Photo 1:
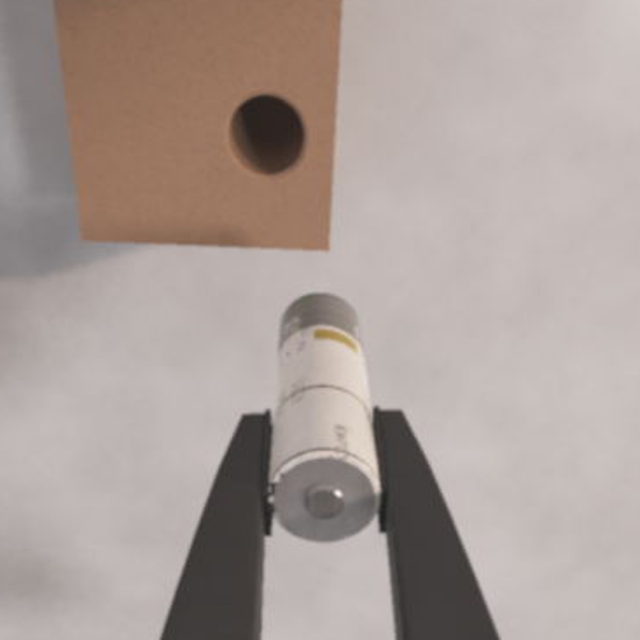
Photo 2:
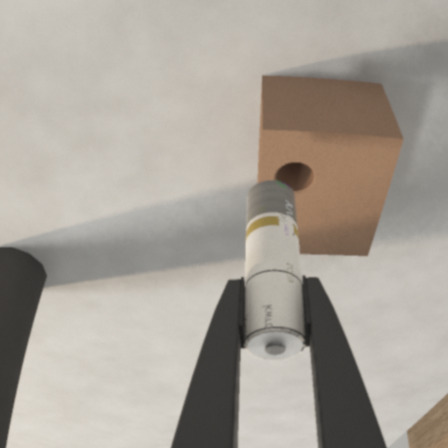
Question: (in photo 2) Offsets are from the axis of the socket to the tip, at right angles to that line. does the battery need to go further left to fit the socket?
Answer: no
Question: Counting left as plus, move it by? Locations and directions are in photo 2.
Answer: -10.8 mm
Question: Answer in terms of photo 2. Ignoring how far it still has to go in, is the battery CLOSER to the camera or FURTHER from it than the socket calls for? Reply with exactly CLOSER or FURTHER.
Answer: CLOSER
